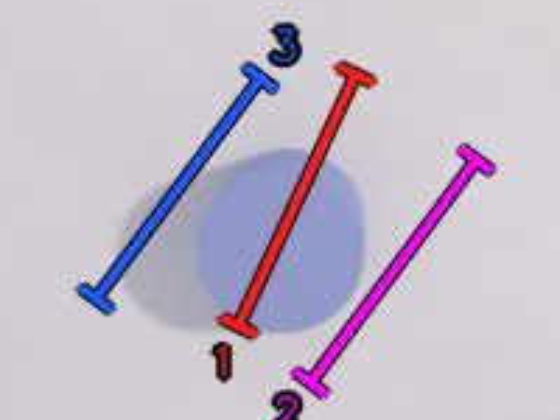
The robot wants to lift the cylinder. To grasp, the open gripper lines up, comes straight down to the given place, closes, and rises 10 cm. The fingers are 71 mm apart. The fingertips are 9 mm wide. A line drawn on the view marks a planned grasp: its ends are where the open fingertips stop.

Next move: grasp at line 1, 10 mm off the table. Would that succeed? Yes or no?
Yes
